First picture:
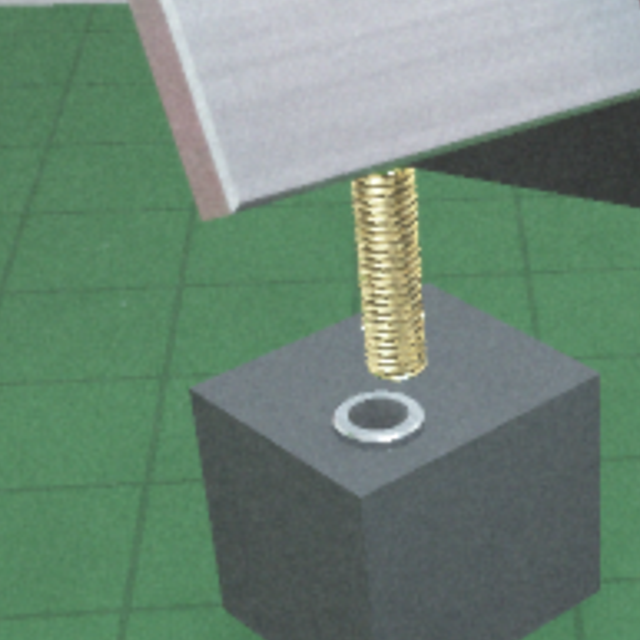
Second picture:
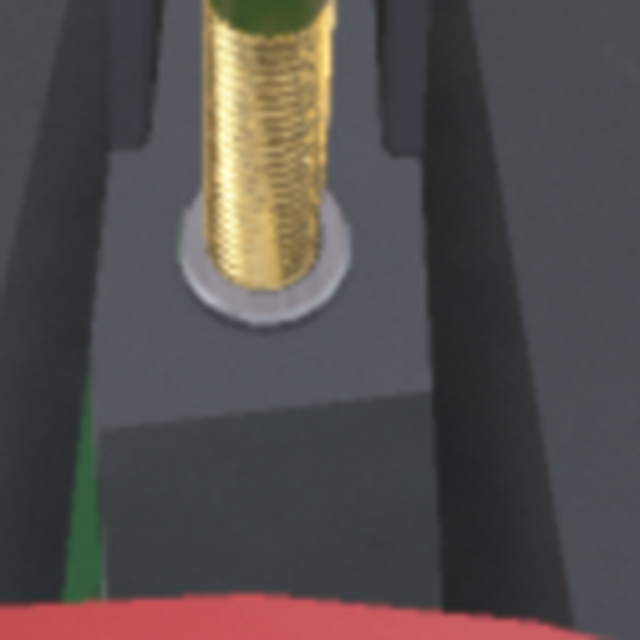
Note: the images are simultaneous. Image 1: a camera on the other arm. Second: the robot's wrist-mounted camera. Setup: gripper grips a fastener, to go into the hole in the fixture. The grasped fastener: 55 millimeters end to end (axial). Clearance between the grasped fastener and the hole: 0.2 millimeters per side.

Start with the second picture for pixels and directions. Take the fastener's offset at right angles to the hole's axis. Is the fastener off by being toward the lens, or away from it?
Toward the lens, 6.5 mm.

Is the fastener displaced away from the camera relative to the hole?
No
